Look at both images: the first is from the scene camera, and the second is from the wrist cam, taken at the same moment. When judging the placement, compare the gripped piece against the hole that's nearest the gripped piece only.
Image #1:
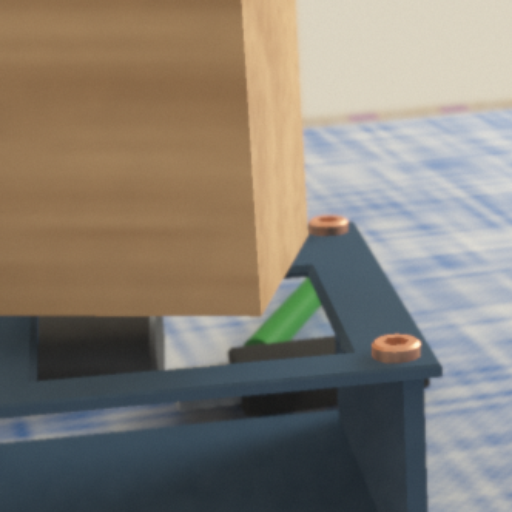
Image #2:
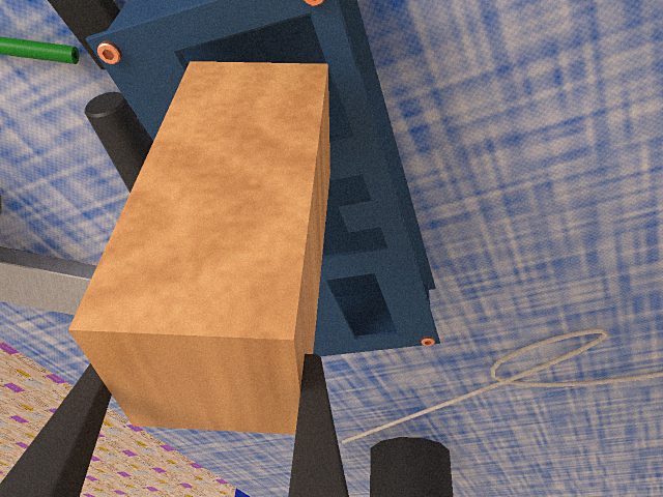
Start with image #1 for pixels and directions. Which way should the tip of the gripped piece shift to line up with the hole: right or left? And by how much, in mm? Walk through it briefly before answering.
Leading end at [149, 272], hole at [184, 317]
Gap along the axis ≈ 7.0 mm
Pushed straight in, it lands at [153, 316]
Its miss has a component of 30.5 px left
Scale that way ≈ 6.73 px/mm
Offset = 30.5 / 6.73 = 4.5 mm
Answer: 4.5 mm right

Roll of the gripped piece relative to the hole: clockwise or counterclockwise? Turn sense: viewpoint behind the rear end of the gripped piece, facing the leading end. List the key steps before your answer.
Across its leading end, its midline runs from [13, 271] to [286, 272]
Matched to the hole, that would run from [7, 283] to [287, 261]
So it's rolled about 17° clockwise
Answer: Clockwise

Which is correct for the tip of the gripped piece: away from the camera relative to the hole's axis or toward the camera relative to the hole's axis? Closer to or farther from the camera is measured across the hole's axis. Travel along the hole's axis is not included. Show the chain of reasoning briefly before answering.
Image #1: leading end at [149, 272], hole at [184, 317]
Image #2: leading end at [265, 121], hole at [268, 96]
Let g be the gap along the axis, d the offset away from image #1's camera, and s the offset to the right in image #1
s ≈ -4.5 mm
In image #1 it looks 7.2 mm out along the axis: 0.95 g + 0.31 d = 7.2
In image #2 it looks 0.9 mm across the axis (right is positive): -0.85 d - 0.53 s = 0.9
Solving: g = 7.0 mm, d = 1.7 mm
Answer: Away

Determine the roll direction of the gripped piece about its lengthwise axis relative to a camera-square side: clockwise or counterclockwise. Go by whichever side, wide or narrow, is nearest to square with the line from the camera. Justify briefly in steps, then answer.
Across its leading end, its midline runs from [13, 271] to [286, 272]
Square to the camera, that would run from [7, 282] to [287, 262]
So it's rolled about 15° clockwise
Answer: Clockwise
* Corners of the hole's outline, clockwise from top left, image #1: [37, 287], [307, 266], [347, 351], [35, 379]
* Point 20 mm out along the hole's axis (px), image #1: [173, 188]
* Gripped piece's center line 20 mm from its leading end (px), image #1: [138, 140]
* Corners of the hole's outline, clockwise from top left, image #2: [178, 53], [309, 16], [350, 134], [236, 159]
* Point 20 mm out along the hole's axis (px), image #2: [259, 133]
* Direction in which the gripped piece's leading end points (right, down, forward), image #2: [0.06, -0.74, 0.67]
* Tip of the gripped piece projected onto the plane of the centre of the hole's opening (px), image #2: [268, 108]
